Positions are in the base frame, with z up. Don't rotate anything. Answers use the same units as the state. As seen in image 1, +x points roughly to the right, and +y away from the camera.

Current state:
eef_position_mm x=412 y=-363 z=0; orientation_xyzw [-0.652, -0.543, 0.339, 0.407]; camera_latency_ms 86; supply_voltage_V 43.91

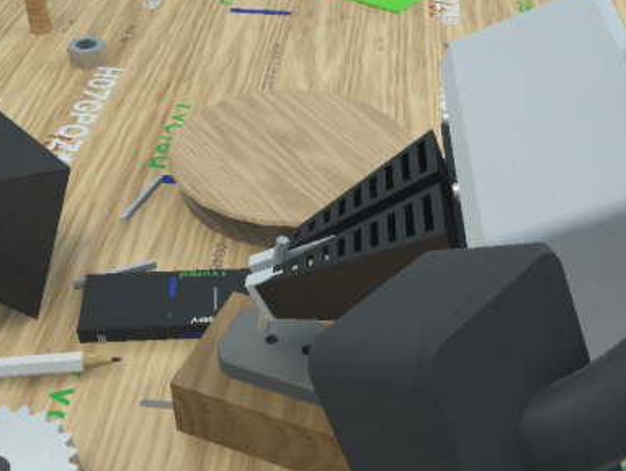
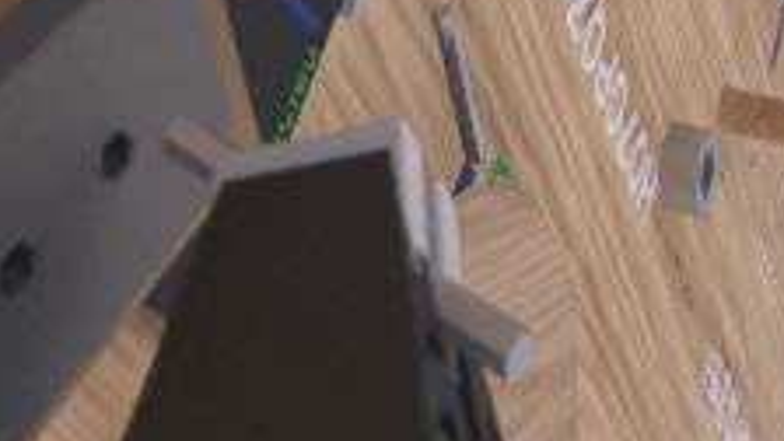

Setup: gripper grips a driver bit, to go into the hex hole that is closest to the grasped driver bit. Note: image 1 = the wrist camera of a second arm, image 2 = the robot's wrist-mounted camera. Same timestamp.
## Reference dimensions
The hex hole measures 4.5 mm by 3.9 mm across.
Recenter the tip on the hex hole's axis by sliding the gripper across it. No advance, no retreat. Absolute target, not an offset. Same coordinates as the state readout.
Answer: x=415 y=-362 z=0
